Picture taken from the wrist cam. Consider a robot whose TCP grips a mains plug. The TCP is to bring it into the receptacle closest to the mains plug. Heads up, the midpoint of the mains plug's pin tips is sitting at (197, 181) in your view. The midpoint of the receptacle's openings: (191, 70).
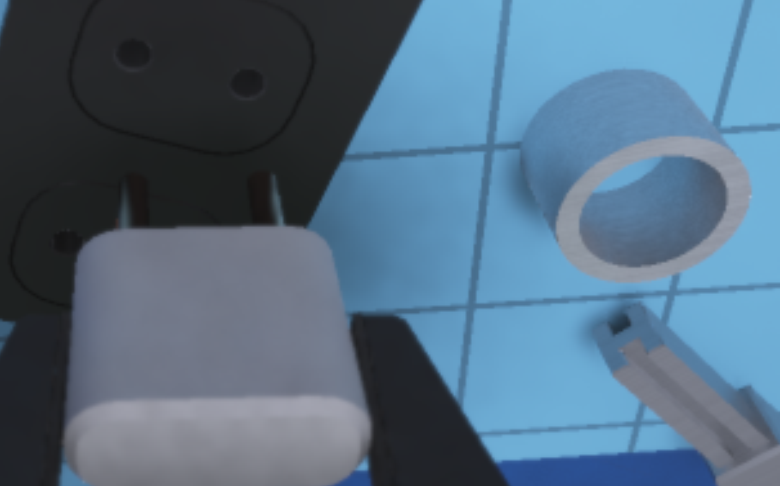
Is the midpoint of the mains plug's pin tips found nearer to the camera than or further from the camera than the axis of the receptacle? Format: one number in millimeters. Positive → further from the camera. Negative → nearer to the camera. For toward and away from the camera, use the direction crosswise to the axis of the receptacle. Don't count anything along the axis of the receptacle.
8.7
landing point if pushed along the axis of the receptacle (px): (192, 114)
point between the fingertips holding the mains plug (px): (210, 327)
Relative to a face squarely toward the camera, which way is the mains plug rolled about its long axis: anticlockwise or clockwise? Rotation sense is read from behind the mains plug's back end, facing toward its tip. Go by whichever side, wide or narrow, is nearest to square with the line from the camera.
clockwise
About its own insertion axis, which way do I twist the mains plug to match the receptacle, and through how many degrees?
Clockwise, through 18 degrees.
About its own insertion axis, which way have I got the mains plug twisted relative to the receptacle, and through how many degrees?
Counterclockwise, through 18 degrees.
